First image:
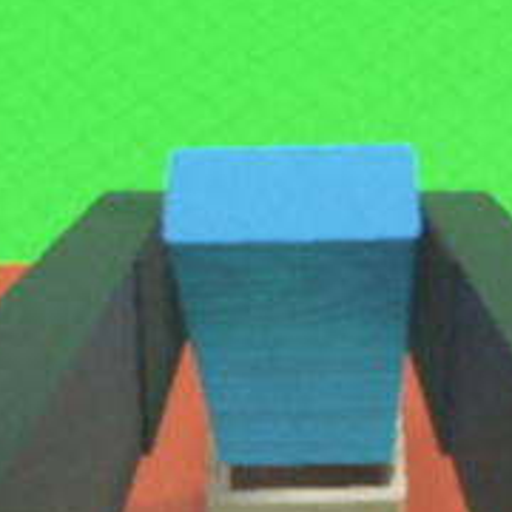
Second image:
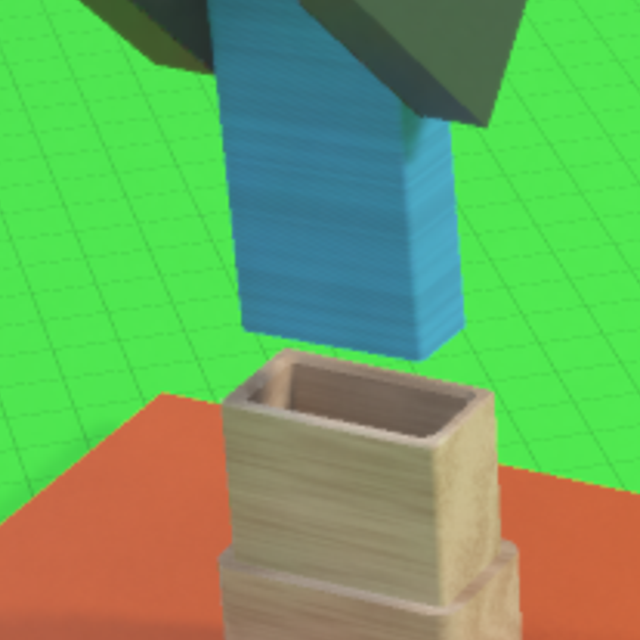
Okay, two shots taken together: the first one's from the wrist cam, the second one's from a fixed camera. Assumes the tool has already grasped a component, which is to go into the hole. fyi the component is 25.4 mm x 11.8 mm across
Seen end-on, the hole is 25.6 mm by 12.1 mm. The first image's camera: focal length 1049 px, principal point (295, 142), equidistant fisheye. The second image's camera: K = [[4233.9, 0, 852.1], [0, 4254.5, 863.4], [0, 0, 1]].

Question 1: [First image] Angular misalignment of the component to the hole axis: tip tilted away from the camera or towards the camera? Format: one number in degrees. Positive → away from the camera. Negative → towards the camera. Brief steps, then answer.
Tip at (306, 427)
50 mm back along its center line: (293, 232)
If it were straight, that would be at (310, 237)
The difference has a component of 4.8 px away from the camera
At about 7.81 px/mm, that's 4.8 / 7.81 = 0.6 mm
Its tail end leans asin(0.6 / 50) = 1° that way, so its tip points towards the camera
So: -1

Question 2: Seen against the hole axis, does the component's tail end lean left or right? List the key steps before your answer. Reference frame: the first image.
Tip at (306, 427)
50 mm back along its center line: (293, 232)
If it were straight, that would be at (310, 237)
The difference has a component of 16.9 px left
At about 9.44 px/mm, that's 16.9 / 9.44 = 1.8 mm
Its tail end leans asin(1.8 / 50) = 2° that way, so its tip points right
So: left

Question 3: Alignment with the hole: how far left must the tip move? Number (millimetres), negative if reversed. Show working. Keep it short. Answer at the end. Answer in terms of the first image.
Tip at (306, 427), hole at (305, 451)
Gap along the axis ≈ 9.3 mm
Pushed straight in, it lands at (305, 451)
Its miss has a component of 0.5 px right
Scale that way ≈ 6.51 px/mm
Offset = 0.5 / 6.51 = 0.1 mm
So: +0.1

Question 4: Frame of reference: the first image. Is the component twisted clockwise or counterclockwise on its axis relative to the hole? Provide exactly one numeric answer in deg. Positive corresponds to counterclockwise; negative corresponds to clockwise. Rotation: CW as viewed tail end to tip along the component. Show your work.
Across its tip, its midline runs from (219, 428) to (393, 425)
Matched to the hole, that would run from (219, 429) to (393, 424)
So it's rolled about 1° clockwise
So: -1
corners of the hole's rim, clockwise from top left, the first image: (222, 416), (386, 414), (390, 485), (221, 488)
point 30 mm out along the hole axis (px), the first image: (307, 363)
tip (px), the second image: (353, 327)
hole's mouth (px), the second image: (357, 395)
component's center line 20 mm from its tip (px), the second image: (339, 173)
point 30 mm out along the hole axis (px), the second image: (342, 169)
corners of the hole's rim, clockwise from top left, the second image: (241, 396), (290, 356), (472, 393), (426, 436)
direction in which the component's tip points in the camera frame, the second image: [0.02, 0.85, 0.53]
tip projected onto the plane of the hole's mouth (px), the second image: (358, 395)
